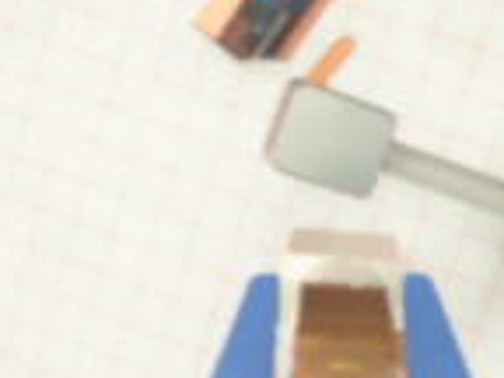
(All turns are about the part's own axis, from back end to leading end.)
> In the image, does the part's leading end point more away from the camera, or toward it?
Away
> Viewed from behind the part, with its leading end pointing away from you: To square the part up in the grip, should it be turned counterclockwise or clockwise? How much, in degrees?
5° counterclockwise
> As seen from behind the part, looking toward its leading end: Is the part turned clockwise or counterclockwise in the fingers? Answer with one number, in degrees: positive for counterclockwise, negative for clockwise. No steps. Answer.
-5
